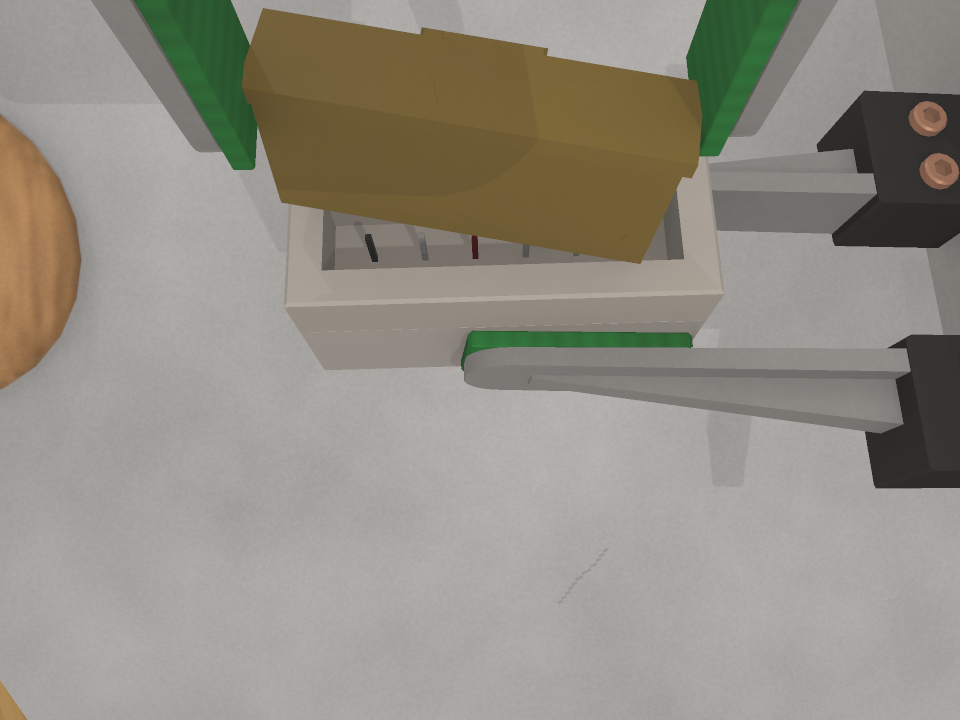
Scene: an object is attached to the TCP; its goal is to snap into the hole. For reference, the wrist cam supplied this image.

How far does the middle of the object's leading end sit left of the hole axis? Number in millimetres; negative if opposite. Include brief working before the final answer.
Leading end at (466, 201), hole at (501, 226)
Gap along the axis ≈ 2.3 mm
Pushed straight in, it lands at (467, 211)
Its miss has a component of 33.4 px left
Scale that way ≈ 8.98 px/mm
Offset = 33.4 / 8.98 = 3.7 mm
Final answer: 3.7
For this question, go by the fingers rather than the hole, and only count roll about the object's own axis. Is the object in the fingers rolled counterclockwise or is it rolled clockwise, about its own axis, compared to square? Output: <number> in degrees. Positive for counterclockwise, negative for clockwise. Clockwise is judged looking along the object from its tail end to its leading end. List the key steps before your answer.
Across its leading end, its midline runs from (291, 171) to (643, 231)
Square in the fingers, that would run from (286, 200) to (643, 202)
So it's rolled about 11° clockwise
Final answer: -11
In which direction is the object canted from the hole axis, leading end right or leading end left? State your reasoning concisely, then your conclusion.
Leading end at (466, 201)
10 mm back along its center line: (470, 146)
If it were straight, that would be at (463, 152)
The difference has a component of 6.8 px right
At about 10.2 px/mm, that's 6.8 / 10.2 = 0.7 mm
Its tail end leans asin(0.7 / 10) = 4° that way, so its leading end points left
Final answer: left
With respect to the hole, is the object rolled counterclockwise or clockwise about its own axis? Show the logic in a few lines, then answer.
Across its leading end, its midline runs from (291, 171) to (643, 231)
Matched to the hole, that would run from (286, 200) to (643, 201)
So it's rolled about 11° clockwise
Final answer: clockwise
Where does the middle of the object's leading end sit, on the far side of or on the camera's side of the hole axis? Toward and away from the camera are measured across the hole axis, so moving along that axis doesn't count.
far side
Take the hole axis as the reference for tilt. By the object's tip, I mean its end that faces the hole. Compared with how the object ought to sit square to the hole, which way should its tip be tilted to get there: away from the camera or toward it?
Away from the camera
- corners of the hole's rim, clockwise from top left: (323, 195), (676, 184), (684, 259), (321, 270)
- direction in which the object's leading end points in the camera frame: [-0.05, 0.37, 0.93]
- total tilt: 6°
